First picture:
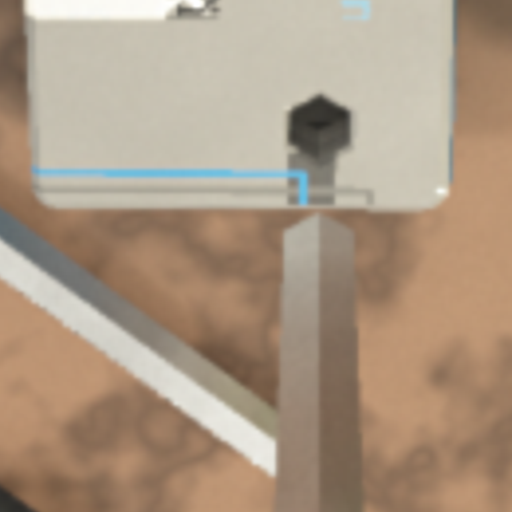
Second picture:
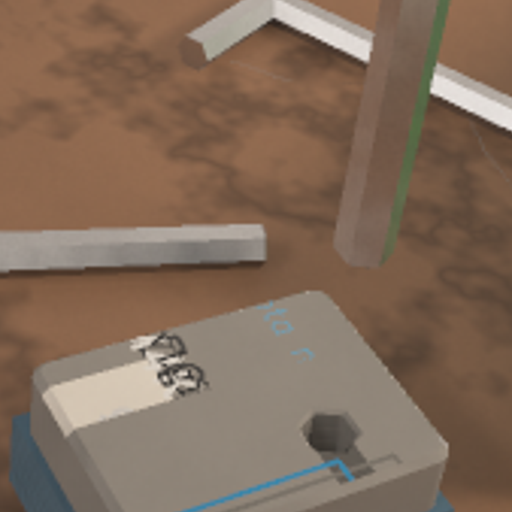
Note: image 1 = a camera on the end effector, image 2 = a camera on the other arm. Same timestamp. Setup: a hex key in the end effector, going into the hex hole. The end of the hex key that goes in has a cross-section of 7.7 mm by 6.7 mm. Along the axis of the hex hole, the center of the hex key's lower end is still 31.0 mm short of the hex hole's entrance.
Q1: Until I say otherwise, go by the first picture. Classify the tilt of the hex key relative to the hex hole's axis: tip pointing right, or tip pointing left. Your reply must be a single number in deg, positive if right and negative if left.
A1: 0
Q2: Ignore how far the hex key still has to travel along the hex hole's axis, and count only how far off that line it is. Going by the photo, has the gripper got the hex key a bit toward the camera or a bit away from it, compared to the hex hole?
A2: A bit toward the camera, 1 mm.
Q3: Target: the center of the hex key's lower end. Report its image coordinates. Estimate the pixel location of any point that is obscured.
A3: [319, 246]
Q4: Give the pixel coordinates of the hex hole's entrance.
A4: [319, 129]
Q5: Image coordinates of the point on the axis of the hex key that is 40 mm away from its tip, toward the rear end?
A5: [319, 477]
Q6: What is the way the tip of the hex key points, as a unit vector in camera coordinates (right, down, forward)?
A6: [0.00, -0.27, 0.96]
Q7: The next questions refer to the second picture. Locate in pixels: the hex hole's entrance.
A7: [329, 429]
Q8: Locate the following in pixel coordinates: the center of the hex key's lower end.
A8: [362, 252]
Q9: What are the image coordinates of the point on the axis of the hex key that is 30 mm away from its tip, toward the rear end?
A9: [404, 50]
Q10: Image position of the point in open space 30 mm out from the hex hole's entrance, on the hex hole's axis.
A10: [364, 262]
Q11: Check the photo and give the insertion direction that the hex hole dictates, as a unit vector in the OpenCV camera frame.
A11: [-0.17, 0.78, 0.60]
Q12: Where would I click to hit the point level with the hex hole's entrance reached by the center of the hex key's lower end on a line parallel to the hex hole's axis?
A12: [325, 425]
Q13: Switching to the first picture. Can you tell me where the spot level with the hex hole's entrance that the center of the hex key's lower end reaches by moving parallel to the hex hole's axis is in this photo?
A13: [319, 122]
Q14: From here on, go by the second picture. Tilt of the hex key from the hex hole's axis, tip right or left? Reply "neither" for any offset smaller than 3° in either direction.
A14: neither
